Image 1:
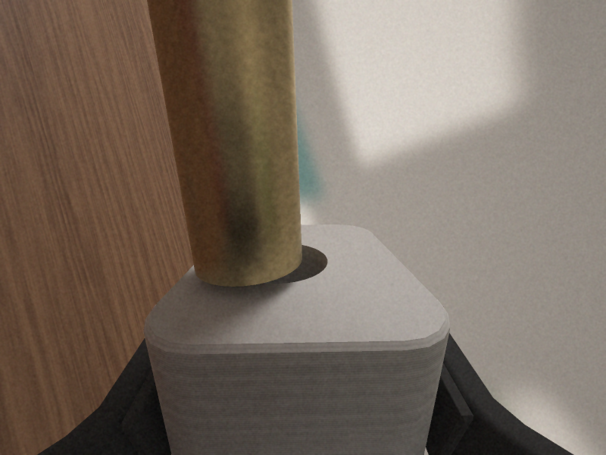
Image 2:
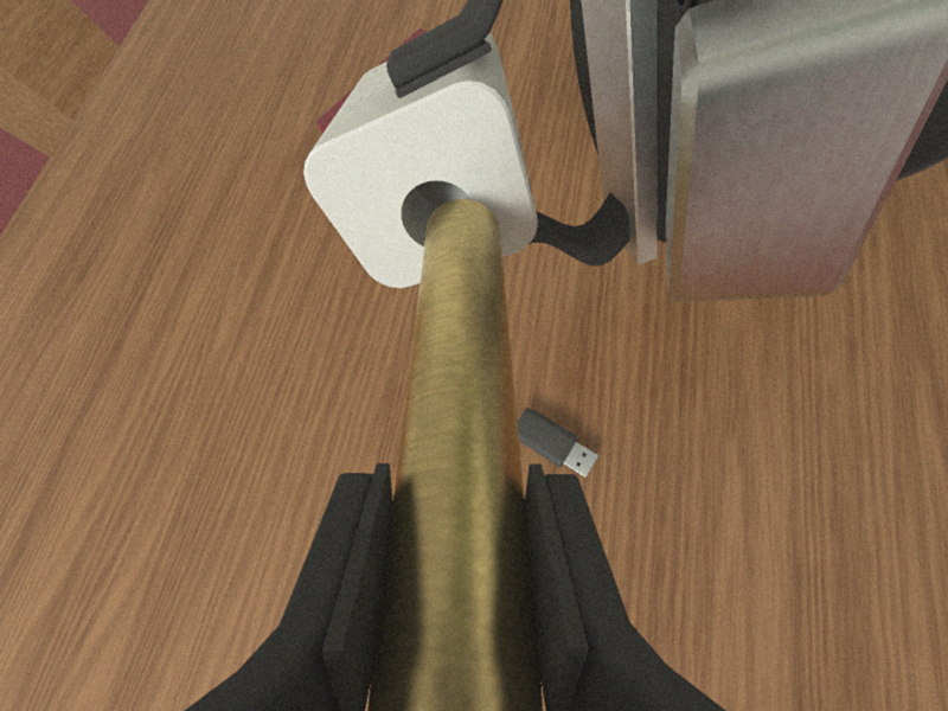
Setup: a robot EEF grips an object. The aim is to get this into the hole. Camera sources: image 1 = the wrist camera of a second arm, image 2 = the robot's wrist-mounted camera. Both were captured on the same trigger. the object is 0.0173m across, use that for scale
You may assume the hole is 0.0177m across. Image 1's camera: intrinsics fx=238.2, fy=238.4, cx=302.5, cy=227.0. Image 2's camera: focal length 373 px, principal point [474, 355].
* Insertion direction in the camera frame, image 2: [0.00, -0.76, 0.65]
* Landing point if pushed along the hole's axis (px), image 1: [251, 270]
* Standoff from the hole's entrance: 2 mm
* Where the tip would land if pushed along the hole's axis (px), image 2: [463, 229]
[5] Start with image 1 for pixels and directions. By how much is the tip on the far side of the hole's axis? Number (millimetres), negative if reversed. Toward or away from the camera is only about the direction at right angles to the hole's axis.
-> -4
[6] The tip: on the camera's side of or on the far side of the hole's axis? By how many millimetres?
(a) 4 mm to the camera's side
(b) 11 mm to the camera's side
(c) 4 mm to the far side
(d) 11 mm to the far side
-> a
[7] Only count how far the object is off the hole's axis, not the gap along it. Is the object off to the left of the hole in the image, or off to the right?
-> It's off to the left.
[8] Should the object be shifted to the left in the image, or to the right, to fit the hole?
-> It should be shifted to the right.
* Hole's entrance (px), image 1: [280, 259]
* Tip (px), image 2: [463, 233]
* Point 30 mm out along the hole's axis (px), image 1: [274, 77]
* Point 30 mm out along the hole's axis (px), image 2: [429, 304]
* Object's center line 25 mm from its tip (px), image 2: [462, 308]
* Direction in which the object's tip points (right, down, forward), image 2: [-0.01, -0.78, 0.62]
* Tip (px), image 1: [250, 259]
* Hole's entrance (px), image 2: [439, 218]
